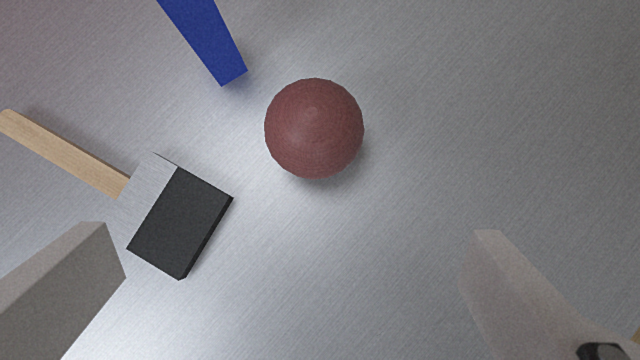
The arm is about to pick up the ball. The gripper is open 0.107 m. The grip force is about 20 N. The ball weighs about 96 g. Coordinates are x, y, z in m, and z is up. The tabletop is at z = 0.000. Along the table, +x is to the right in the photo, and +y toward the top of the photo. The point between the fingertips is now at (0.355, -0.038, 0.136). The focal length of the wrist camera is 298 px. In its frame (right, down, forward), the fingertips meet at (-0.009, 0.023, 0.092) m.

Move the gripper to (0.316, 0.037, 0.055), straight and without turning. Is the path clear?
No

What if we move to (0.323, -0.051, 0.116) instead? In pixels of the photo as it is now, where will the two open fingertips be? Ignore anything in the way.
(63, 284) and (353, 290)

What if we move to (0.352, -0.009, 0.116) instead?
(150, 172) and (427, 177)
